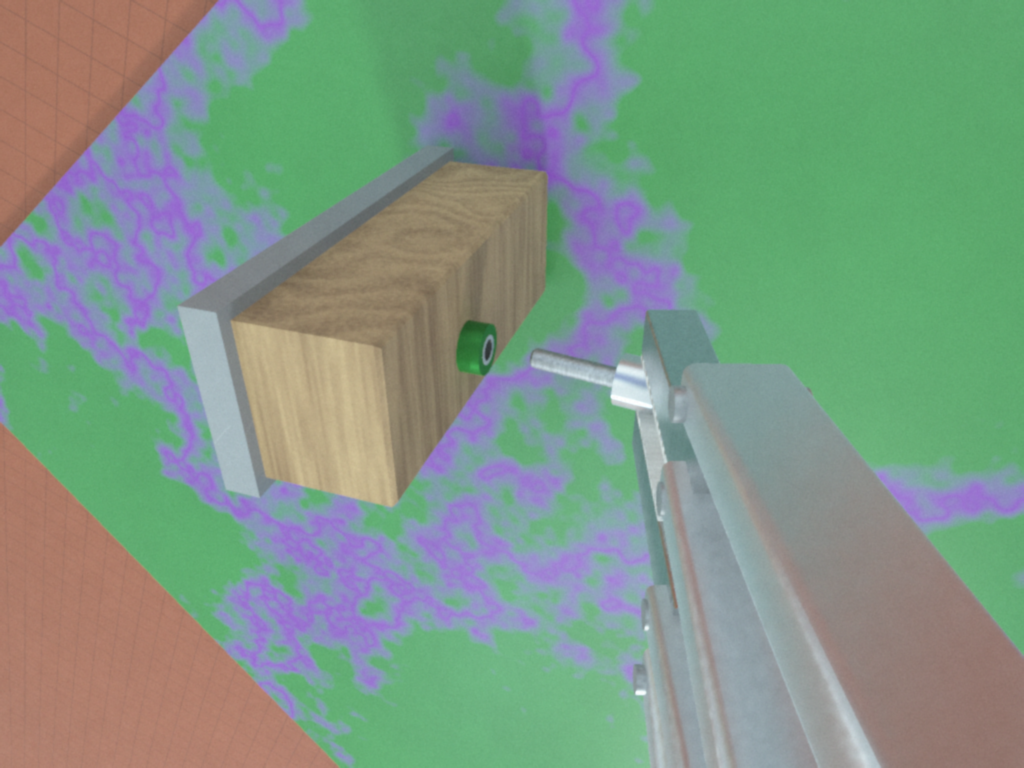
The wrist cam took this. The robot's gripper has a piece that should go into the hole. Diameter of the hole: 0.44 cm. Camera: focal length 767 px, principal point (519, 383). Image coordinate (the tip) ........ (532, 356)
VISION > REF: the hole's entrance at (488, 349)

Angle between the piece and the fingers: 67.3°
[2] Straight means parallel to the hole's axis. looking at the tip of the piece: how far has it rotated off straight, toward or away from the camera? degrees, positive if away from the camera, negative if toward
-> +3.7°
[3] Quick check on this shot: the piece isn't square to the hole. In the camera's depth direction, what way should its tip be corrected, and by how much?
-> Toward the camera, 3.7°
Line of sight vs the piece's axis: 71.6°
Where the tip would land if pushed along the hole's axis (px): (488, 349)
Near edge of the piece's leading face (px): (530, 356)
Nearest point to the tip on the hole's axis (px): (532, 357)
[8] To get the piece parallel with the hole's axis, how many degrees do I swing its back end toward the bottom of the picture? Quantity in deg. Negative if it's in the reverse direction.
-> -4.1
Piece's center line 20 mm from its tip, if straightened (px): (632, 374)
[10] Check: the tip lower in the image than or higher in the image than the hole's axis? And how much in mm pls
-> Higher, 0.1 mm
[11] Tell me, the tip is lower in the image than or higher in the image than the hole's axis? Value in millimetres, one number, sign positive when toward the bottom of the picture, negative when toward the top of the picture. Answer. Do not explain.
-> -0.1
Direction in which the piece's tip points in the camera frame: [-0.92, -0.24, 0.32]
